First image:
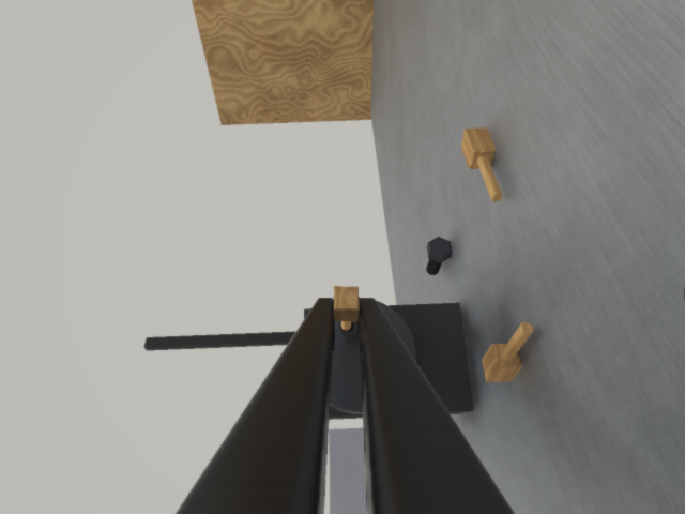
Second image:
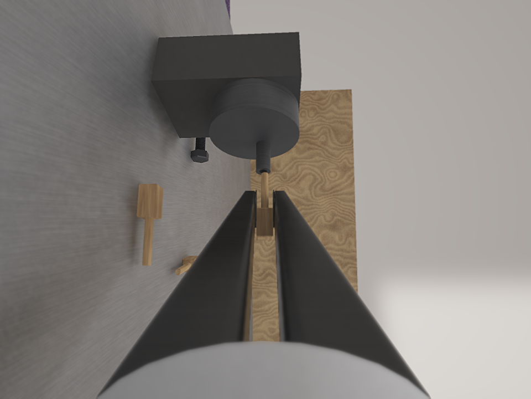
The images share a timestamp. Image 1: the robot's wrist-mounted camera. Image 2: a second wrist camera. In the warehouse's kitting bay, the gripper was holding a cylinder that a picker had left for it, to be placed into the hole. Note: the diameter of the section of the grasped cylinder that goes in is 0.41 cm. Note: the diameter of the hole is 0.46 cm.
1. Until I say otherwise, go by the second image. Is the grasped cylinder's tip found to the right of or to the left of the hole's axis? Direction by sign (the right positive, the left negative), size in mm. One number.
+1
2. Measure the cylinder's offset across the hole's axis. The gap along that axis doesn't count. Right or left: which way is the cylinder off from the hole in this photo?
It's off to the right.
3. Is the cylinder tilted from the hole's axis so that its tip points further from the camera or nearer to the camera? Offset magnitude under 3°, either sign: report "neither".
neither
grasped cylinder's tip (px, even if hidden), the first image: x=346, y=325
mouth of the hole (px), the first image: x=348, y=326
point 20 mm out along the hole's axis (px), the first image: x=348, y=315
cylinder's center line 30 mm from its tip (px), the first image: x=346, y=305
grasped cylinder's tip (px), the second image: x=264, y=173
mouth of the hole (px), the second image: x=263, y=171
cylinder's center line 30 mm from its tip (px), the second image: x=264, y=222
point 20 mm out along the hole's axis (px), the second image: x=263, y=203
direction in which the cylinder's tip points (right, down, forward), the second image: [0.00, -0.93, 0.37]
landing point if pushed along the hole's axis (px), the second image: x=264, y=171
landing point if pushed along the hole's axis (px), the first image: x=346, y=326
